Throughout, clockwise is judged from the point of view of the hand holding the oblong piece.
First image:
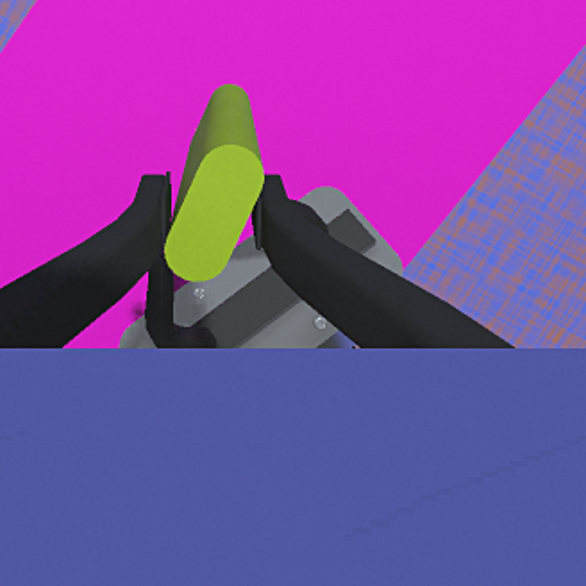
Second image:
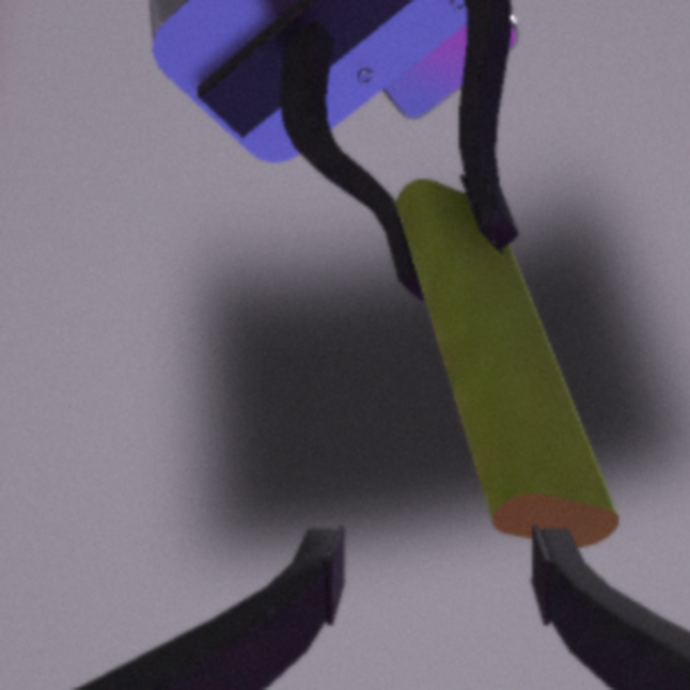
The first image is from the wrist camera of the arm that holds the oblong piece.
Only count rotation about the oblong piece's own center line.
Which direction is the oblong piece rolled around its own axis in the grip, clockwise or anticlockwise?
clockwise
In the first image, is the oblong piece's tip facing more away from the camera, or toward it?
away
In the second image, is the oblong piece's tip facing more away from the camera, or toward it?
toward
